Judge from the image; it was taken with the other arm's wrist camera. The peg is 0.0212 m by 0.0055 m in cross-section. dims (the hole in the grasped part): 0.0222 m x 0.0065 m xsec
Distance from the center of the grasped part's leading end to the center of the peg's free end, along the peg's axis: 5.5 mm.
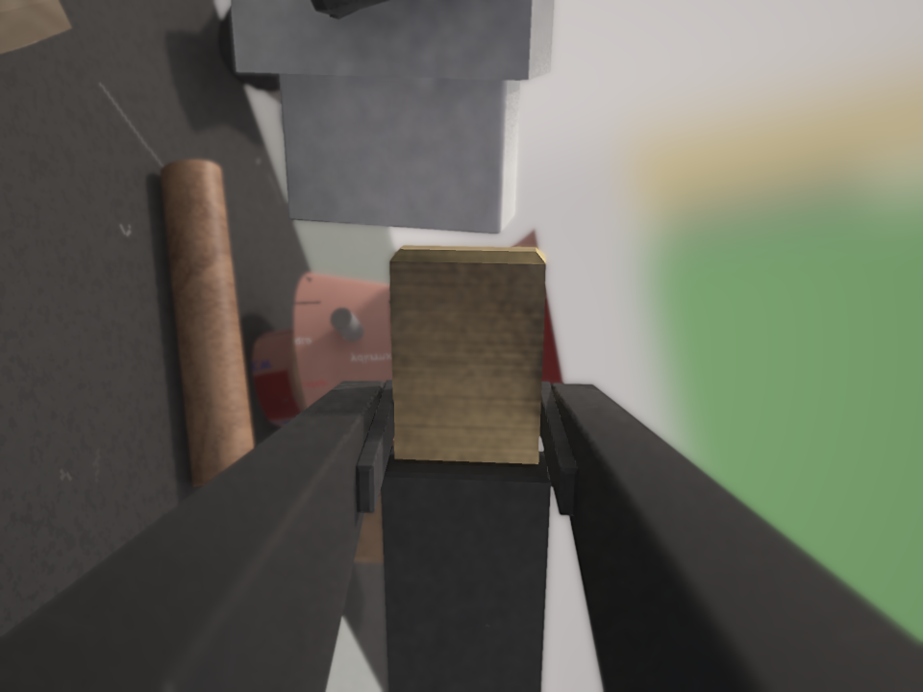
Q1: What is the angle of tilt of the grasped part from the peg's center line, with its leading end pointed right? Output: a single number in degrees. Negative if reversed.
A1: -0.7
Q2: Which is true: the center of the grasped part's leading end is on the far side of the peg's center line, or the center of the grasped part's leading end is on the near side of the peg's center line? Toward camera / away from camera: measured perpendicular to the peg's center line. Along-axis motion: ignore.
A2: near side
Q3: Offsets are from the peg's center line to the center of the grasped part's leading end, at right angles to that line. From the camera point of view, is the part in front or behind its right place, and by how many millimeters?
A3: In front, 7 mm
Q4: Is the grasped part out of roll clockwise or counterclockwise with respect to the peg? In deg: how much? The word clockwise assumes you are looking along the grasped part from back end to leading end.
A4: 9.0 deg clockwise
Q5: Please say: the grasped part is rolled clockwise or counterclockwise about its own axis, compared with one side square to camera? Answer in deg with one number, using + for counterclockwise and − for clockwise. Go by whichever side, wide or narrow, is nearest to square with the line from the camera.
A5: -17.1
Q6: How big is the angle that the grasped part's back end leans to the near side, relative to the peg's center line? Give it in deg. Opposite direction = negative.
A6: +1.9
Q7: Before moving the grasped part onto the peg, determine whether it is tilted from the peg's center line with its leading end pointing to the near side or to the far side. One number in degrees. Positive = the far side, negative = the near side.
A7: +1.9
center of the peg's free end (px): (468, 248)
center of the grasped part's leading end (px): (404, 218)
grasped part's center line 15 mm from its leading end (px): (402, 93)
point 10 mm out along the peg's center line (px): (468, 173)
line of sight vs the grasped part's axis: 77.4 deg
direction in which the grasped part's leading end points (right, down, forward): [-0.02, 0.93, 0.37]
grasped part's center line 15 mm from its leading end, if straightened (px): (401, 93)
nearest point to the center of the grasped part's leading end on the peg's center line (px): (468, 208)
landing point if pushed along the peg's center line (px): (405, 260)
